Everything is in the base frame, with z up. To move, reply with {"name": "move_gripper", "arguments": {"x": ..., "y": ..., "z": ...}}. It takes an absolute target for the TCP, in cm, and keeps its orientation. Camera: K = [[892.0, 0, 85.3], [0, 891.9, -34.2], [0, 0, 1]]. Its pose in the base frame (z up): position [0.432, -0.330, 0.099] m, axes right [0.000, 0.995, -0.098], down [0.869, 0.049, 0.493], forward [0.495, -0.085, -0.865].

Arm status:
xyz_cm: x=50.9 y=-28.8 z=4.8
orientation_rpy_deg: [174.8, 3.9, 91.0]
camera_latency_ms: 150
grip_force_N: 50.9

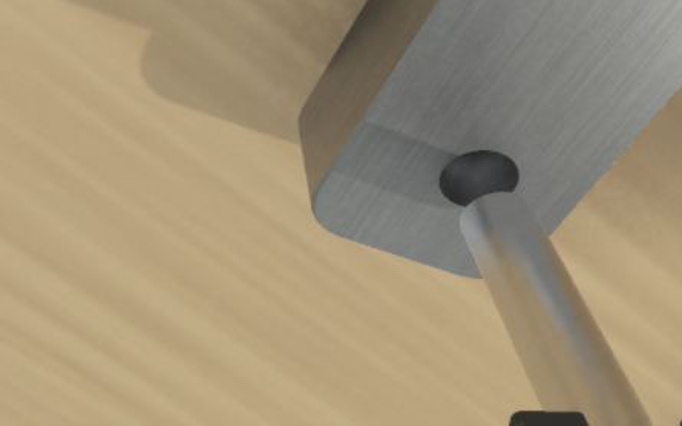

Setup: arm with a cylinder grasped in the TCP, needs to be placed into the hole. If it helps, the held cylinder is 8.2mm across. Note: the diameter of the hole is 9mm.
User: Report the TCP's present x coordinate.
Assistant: 50.9 cm
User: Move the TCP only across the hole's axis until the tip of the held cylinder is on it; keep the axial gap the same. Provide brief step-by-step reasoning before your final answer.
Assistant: Now at x=50.9 y=-28.8 z=4.8
Move by x=-0.3 y=-0.2 z=0.0
x: 50.9 - 0.3 = 50.6
y: -28.8 - 0.2 = -29.0
z: 4.8 + 0.0 = 4.8
Answer: {"name": "move_gripper", "arguments": {"x": 50.6, "y": -29.0, "z": 4.8}}
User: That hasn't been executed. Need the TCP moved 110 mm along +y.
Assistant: {"name": "move_gripper", "arguments": {"x": 50.9, "y": -17.8, "z": 4.8}}
